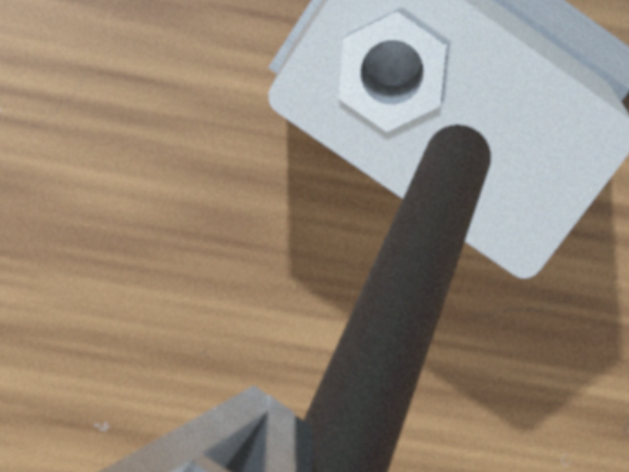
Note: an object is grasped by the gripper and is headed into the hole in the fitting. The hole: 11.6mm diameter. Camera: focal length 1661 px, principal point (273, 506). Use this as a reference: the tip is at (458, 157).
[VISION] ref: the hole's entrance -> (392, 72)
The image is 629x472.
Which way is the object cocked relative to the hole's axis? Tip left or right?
Right
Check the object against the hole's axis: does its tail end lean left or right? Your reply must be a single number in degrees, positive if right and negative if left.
-8.1
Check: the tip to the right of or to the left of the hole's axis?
Right
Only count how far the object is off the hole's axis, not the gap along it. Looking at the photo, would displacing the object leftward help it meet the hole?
Yes
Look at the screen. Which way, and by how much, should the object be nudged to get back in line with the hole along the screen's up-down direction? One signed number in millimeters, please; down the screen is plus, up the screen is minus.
-5 mm
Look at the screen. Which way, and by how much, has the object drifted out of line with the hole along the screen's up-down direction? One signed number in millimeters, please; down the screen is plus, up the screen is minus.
+5 mm
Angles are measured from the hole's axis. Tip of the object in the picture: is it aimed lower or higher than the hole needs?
higher
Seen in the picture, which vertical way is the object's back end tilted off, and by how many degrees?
Down, 6.5°
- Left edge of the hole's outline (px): (360, 72)
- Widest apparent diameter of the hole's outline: 65 px
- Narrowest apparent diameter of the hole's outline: 63 px
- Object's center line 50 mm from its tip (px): (410, 279)
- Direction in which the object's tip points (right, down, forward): [0.22, -0.49, 0.84]
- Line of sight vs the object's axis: 19.1°
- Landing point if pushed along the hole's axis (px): (451, 100)
